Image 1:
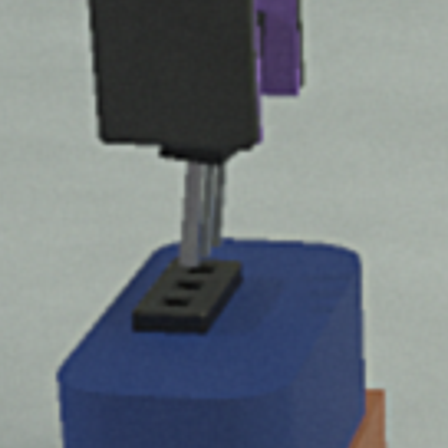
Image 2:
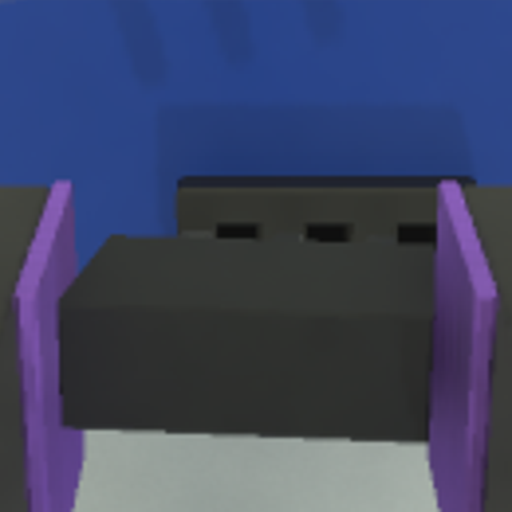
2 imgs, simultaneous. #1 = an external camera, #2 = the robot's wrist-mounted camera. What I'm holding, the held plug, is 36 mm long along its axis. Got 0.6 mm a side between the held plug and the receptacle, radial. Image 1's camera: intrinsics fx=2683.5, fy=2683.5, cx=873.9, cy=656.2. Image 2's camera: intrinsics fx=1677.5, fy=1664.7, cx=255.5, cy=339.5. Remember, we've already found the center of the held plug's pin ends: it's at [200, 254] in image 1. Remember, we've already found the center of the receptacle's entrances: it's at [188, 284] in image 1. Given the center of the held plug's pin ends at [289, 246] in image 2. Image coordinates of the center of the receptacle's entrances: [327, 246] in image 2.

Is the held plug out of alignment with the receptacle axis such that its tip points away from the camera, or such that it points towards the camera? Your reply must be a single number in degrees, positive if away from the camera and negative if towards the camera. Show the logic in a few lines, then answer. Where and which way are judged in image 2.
Tip at [289, 246]
30 mm back along its center line: [251, 349]
If it were straight, that would be at [296, 392]
The difference has a component of 44.8 px towards the camera
At about 12.96 px/mm, that's 44.8 / 12.96 = 3.5 mm
Its tail end leans asin(3.5 / 30) = 7° that way, so its tip points away from the camera
Answer: +7
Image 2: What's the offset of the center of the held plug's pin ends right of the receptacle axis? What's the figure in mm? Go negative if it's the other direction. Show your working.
Tip at [289, 246], receptacle at [327, 246]
Gap along the axis ≈ 3.7 mm
Pushed straight in, it lands at [288, 231]
Its miss has a component of 37.9 px left
Scale that way ≈ 11.29 px/mm
Offset = 37.9 / 11.29 = 3.4 mm
Answer: -3.4
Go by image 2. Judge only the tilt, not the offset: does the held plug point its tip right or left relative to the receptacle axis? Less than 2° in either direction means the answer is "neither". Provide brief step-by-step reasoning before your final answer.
Tip at [289, 246]
30 mm back along its center line: [251, 349]
If it were straight, that would be at [296, 392]
The difference has a component of 41.2 px left
At about 14.33 px/mm, that's 41.2 / 14.33 = 2.9 mm
Its tail end leans asin(2.9 / 30) = 6° that way, so its tip points right
Answer: Right
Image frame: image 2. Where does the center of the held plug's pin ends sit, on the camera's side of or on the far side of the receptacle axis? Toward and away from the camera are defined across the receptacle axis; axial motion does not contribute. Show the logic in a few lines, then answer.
Image 2: tip at [289, 246], receptacle at [327, 246]
Image 1: tip at [200, 254], receptacle at [188, 284]
Let g be the gap along the axis, d the offset away from image 2's camera, and s the offset to the right in image 2
s ≈ -3.4 mm
In image 2 it looks -0.4 mm out along the axis: 0.35 g + 0.94 d + 0.03 s = -0.4
In image 1 it looks 4.5 mm out along the axis: 0.95 g + 0.05 d - 0.3 s = 4.5
Solving: g = 3.8 mm, d = -1.7 mm
Answer: Camera's side
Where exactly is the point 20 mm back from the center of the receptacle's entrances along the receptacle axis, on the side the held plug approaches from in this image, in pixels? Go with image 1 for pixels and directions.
[179, 153]
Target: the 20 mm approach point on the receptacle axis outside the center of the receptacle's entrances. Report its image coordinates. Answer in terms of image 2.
[337, 333]
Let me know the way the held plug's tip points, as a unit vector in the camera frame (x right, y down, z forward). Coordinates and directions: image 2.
[0.11, -0.29, 0.95]
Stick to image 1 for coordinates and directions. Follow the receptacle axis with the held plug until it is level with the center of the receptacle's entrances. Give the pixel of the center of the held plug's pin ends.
[202, 277]
